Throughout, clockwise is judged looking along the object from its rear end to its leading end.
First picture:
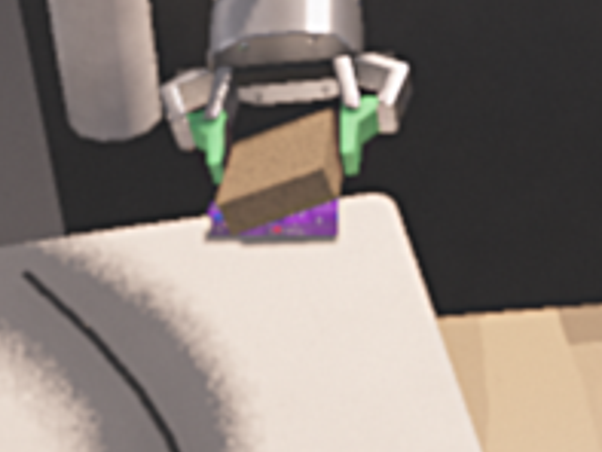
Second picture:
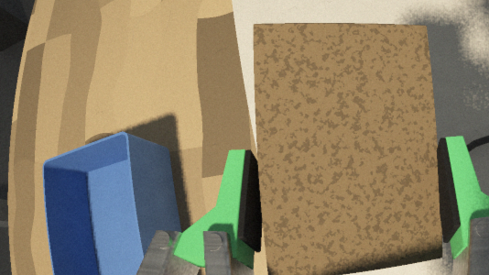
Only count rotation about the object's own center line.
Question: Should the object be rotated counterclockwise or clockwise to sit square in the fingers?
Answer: counterclockwise
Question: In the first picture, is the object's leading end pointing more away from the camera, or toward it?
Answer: toward
